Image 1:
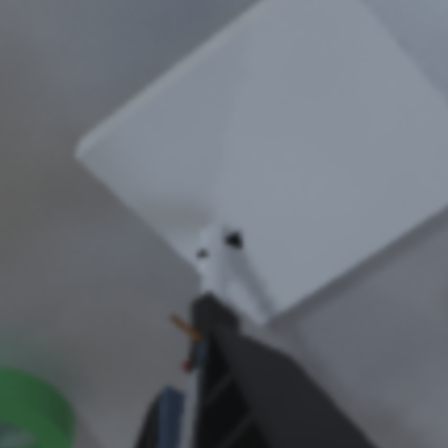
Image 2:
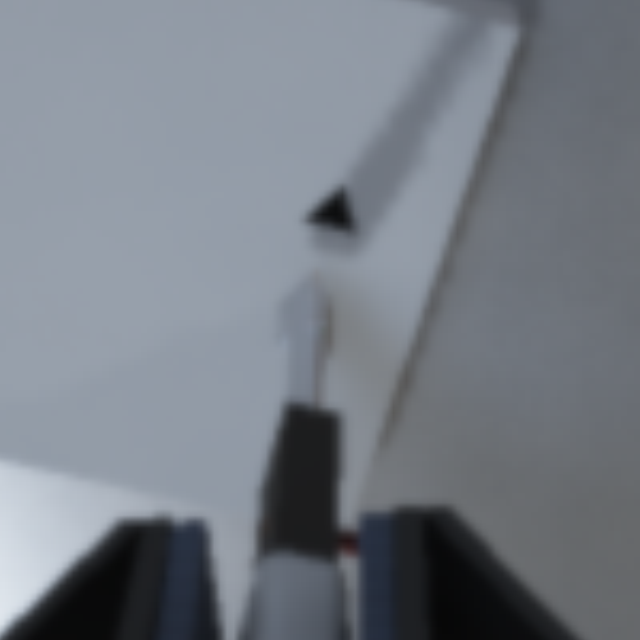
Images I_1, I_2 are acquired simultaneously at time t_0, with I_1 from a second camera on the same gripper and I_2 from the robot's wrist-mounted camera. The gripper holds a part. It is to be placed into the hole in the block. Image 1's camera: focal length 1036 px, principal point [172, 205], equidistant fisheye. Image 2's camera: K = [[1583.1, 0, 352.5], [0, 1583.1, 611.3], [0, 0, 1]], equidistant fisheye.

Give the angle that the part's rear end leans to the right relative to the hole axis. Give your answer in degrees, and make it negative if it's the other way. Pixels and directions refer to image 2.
0
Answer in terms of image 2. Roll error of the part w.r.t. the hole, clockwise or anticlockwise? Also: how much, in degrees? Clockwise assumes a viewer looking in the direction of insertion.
Unclear from this view: somewhere between 23° clockwise and 8° anticlockwise. I'd look again from closer, or from another side.
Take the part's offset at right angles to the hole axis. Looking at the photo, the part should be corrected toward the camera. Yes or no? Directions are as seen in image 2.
Yes
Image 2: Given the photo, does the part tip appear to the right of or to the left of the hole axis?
left
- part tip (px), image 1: [214, 227]
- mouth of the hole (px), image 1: [234, 240]
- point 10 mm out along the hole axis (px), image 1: [235, 273]
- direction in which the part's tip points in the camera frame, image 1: [0.02, -0.56, 0.83]
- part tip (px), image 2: [310, 290]
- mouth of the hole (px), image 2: [334, 213]
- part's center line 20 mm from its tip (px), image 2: [302, 425]
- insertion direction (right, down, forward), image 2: [0.01, -0.64, 0.77]
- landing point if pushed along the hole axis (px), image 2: [311, 275]
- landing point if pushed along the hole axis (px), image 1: [214, 219]
